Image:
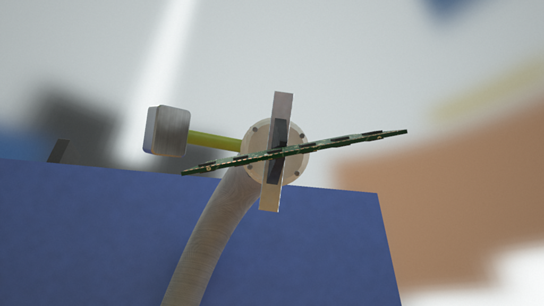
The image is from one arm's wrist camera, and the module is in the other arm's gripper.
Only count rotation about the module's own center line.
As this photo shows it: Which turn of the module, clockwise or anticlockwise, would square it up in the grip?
Clockwise
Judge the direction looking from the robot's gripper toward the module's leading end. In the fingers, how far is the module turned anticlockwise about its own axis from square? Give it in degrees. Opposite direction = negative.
-18
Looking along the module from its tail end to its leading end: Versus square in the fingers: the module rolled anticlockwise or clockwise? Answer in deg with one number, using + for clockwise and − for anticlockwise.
18
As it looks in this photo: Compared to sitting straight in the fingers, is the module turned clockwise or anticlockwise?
Anticlockwise
